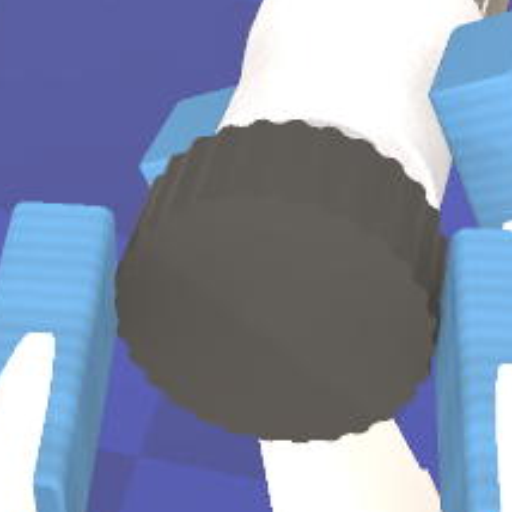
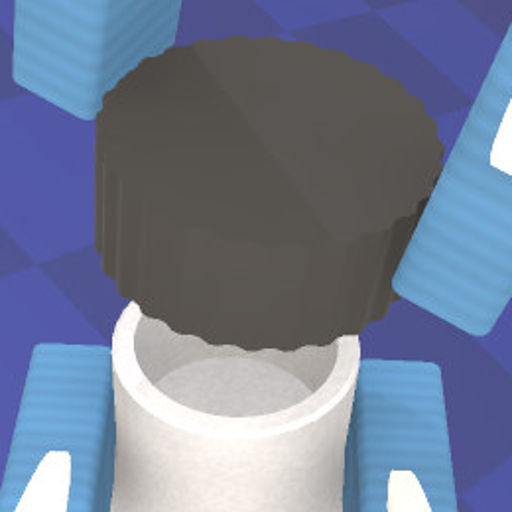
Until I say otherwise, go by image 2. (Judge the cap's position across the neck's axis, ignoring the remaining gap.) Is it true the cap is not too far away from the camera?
No
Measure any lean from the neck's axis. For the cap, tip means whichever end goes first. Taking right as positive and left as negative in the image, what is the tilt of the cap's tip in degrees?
-4°
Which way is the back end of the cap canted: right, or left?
It's canted right.
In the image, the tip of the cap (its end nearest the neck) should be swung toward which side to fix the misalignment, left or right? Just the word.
right
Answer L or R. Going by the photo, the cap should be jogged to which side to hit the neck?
L
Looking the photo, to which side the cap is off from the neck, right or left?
Right
